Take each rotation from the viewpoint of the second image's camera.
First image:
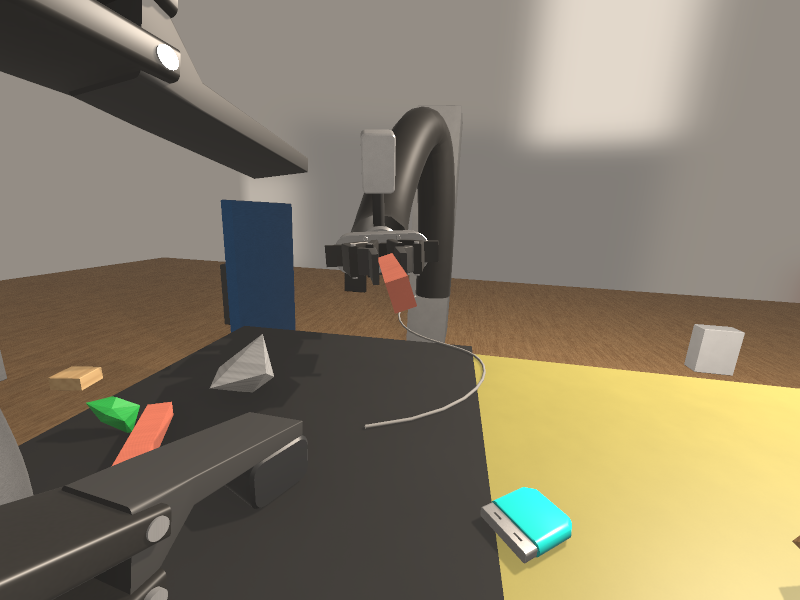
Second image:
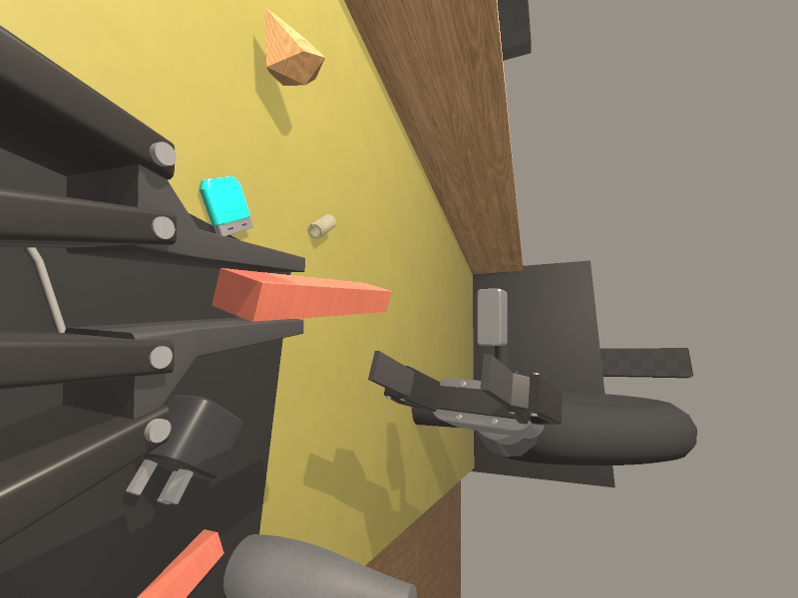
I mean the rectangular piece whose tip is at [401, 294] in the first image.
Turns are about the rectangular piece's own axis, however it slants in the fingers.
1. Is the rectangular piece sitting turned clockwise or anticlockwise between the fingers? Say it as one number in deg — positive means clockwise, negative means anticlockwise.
15
